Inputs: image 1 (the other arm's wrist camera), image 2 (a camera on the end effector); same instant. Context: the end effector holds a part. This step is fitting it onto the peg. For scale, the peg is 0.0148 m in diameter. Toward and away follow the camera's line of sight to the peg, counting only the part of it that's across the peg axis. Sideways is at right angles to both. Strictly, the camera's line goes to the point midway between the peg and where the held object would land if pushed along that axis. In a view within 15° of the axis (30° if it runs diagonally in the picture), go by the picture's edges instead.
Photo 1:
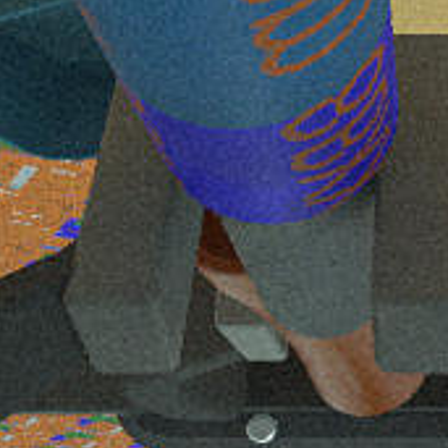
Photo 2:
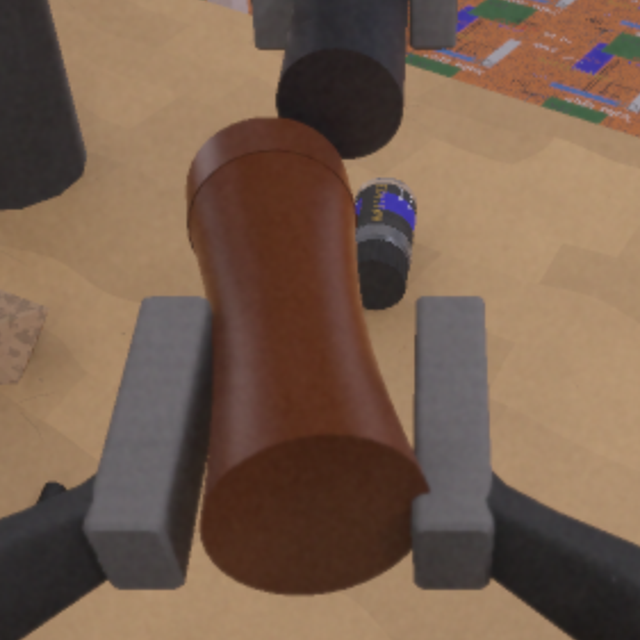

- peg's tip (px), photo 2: (339, 106)
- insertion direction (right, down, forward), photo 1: [0.00, -0.44, -0.90]
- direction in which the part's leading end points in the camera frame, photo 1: [-0.20, -0.52, -0.83]
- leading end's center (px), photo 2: (268, 189)
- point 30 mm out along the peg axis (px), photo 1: (345, 337)
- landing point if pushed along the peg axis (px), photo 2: (270, 174)
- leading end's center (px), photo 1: (249, 194)
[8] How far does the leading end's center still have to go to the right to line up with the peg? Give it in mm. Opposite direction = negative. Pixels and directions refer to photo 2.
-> 6.7
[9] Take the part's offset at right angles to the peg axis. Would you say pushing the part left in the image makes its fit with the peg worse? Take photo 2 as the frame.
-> Yes
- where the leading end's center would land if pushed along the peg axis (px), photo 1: (245, 184)
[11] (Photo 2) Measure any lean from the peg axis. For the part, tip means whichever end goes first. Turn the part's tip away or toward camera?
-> toward
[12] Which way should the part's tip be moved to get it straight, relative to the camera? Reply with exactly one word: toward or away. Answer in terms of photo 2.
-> toward
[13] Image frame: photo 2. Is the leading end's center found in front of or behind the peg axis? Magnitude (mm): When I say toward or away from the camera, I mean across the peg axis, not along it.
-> behind, 11.3 mm
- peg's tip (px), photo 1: (325, 269)
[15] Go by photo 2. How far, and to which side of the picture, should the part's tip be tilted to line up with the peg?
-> 9.9° to the right
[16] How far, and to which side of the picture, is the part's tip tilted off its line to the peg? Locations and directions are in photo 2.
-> 9.9° to the left
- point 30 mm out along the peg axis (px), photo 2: (318, 278)
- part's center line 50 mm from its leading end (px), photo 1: (363, 345)
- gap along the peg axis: 3.0 mm
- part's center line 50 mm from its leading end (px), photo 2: (313, 488)
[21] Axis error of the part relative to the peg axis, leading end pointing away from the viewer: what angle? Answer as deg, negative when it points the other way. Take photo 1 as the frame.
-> 10.2
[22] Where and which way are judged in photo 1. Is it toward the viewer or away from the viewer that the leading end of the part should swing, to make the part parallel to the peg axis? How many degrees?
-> toward, 10.2°
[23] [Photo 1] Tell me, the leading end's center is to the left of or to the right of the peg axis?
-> left
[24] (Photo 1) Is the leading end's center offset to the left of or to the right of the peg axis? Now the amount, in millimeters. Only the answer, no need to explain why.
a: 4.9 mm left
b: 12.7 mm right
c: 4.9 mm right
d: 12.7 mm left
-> a
